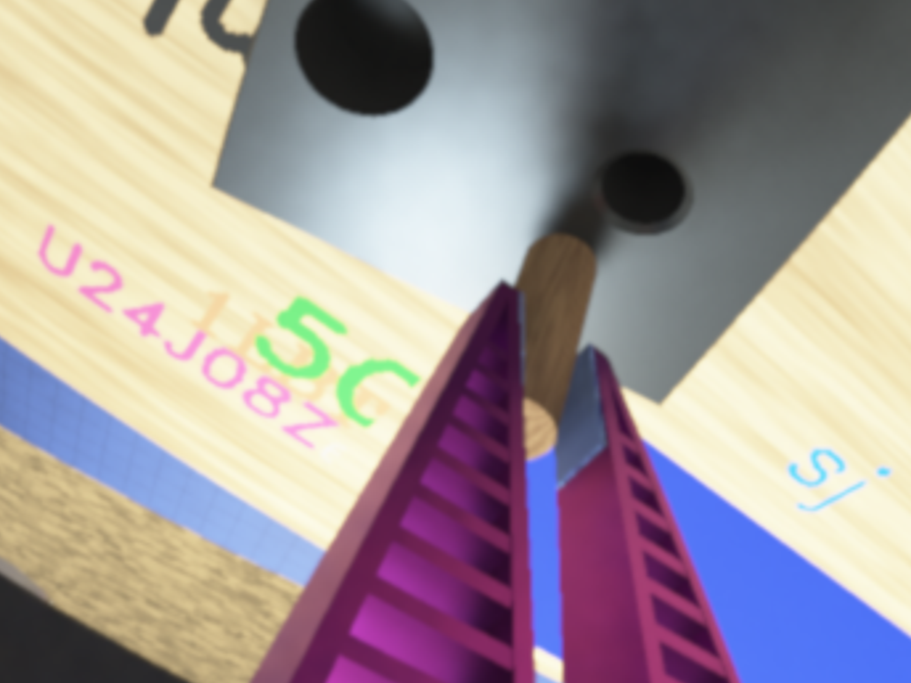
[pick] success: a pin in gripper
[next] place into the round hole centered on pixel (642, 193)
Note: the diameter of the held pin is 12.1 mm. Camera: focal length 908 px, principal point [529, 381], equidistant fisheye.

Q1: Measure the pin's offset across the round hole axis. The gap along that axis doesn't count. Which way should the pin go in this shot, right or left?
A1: It should go right.
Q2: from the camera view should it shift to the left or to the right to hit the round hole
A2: to the right
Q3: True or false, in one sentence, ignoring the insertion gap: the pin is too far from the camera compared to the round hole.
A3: True, it is too far from the camera.
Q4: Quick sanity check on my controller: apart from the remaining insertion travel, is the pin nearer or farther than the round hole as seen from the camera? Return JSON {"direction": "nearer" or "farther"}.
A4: {"direction": "farther"}
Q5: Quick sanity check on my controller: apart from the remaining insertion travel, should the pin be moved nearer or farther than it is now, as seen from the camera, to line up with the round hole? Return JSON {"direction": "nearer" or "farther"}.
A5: {"direction": "nearer"}
